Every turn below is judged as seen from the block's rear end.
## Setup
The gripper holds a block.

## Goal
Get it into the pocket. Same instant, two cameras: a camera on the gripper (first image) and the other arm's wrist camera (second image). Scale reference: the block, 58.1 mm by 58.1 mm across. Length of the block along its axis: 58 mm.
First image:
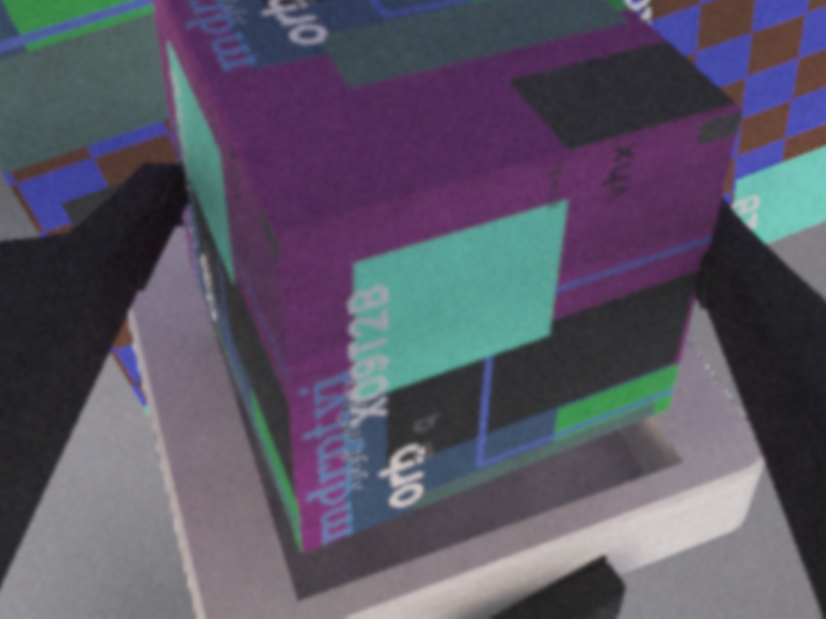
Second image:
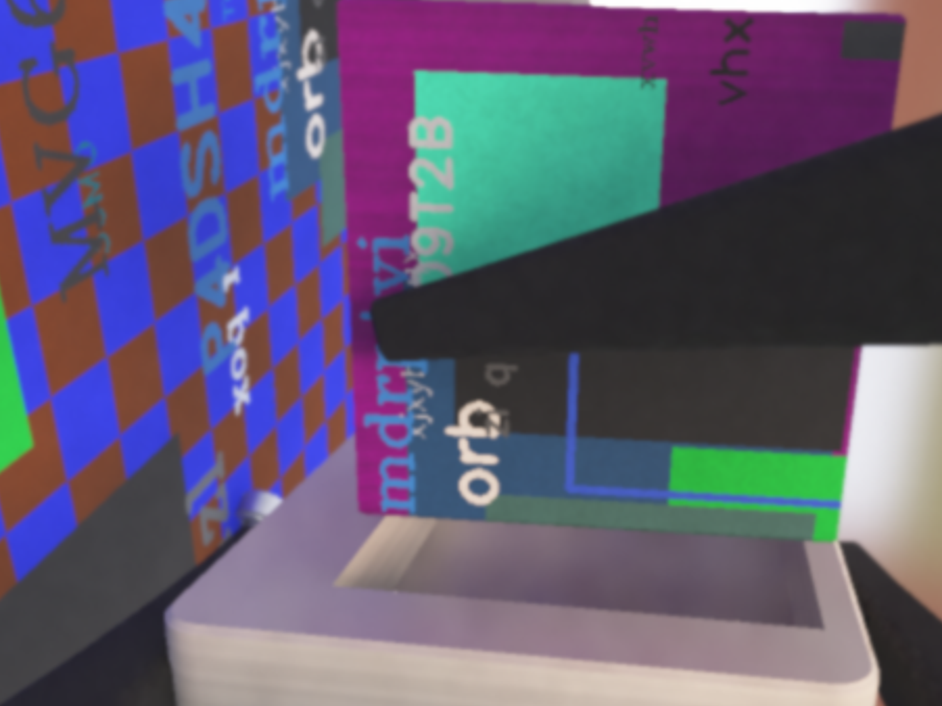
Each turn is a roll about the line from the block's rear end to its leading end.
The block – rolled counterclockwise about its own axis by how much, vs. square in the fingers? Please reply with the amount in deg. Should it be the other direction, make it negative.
26
